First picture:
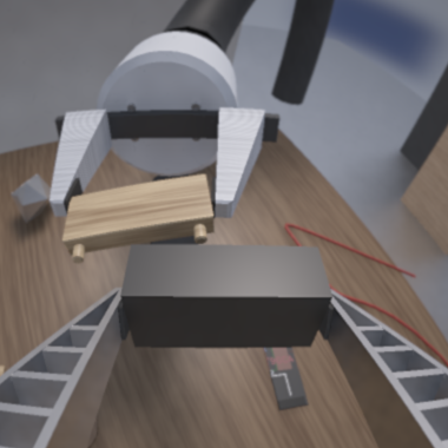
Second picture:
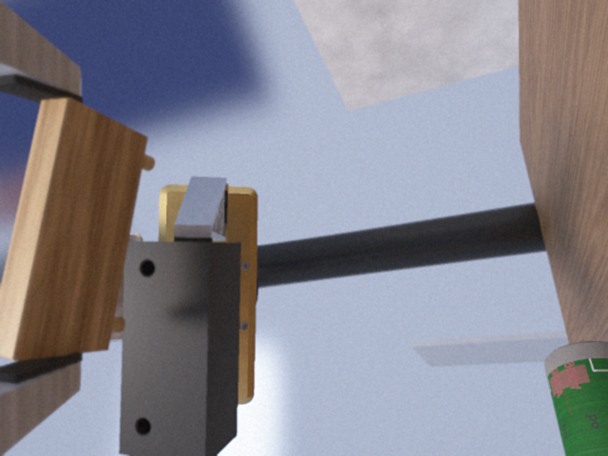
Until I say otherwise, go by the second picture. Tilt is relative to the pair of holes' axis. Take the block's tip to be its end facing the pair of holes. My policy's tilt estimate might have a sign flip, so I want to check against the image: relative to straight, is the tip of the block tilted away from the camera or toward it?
The tip is tilted toward the camera.
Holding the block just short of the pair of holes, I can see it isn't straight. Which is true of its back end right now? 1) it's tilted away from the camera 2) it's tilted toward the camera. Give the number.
1
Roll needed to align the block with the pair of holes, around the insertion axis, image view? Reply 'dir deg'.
ccw 5.3
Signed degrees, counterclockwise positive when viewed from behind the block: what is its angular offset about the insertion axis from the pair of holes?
-5.3
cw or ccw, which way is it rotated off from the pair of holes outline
cw
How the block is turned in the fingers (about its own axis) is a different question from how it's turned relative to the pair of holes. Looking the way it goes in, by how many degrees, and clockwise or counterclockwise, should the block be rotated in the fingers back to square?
It should be rotated 4.7° counterclockwise back to square.
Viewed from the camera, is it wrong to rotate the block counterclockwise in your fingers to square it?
No
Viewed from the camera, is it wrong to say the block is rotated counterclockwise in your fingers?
Yes
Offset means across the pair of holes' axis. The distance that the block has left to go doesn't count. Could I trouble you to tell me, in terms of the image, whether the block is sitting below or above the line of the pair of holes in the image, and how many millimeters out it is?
Above, 28.1 mm
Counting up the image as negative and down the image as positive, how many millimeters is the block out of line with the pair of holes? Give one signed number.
-28.1 mm
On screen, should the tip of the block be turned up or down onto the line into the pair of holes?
up
